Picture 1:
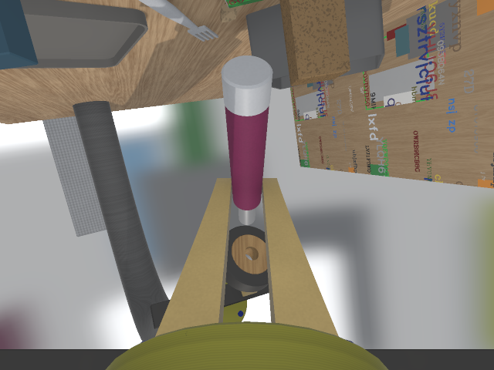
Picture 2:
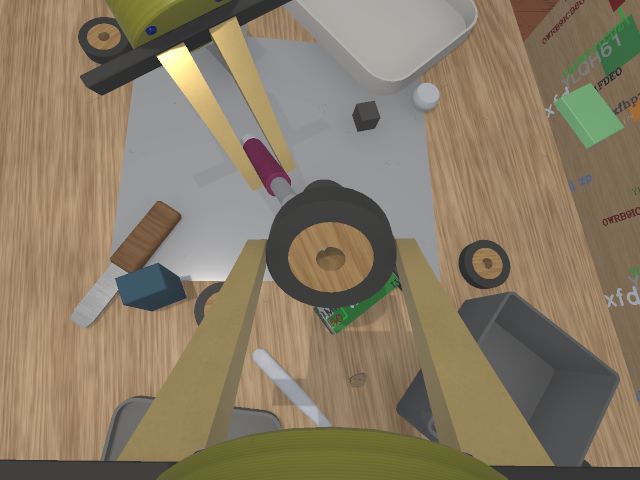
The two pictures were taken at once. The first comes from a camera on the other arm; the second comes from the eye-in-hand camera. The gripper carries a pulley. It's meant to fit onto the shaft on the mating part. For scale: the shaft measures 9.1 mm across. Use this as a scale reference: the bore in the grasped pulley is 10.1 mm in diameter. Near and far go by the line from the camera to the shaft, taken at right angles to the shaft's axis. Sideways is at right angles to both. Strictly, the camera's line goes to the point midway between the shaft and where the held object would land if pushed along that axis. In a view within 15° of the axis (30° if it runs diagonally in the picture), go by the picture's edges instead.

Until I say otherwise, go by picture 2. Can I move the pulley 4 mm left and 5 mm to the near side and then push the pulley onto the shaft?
No. That move goes the wrong way. Swing the pulley's tail end 19° right and 12° to the far side, pivoting on its leading end. Move the pulley 4 mm left and 5 mm to the far side. Then guide it straight on.
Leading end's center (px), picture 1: (251, 253)
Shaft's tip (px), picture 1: (246, 217)
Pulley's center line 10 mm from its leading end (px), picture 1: (246, 259)
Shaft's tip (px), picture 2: (291, 203)
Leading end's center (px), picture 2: (330, 240)
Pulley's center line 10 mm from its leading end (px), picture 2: (330, 256)
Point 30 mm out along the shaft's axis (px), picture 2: (313, 234)
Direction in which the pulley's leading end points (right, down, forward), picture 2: [0.02, -0.53, 0.85]
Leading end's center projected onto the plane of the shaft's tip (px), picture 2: (293, 191)
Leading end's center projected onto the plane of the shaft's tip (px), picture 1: (253, 226)
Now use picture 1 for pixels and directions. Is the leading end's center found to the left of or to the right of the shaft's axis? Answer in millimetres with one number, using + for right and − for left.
3
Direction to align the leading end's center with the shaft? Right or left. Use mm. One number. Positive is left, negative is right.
3
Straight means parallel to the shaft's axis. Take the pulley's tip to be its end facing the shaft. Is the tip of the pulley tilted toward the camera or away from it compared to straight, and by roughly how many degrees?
Away from the camera, 10°
